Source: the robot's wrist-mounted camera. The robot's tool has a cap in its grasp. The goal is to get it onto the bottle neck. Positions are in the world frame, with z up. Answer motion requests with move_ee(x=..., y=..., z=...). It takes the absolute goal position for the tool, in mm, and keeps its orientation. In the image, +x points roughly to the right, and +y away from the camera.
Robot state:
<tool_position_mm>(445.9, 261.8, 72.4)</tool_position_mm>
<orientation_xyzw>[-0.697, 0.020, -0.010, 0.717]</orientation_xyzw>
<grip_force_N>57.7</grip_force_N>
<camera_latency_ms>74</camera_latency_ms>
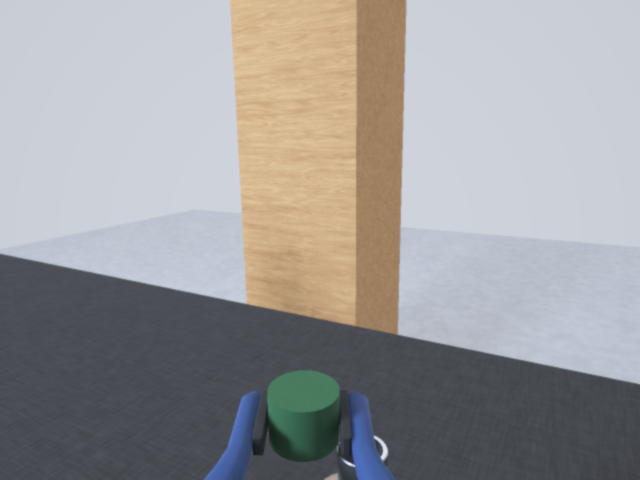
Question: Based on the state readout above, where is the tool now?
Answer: (445.9, 261.8, 72.4)

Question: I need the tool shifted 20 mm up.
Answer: move_ee(x=445.9, y=261.8, z=92.4)
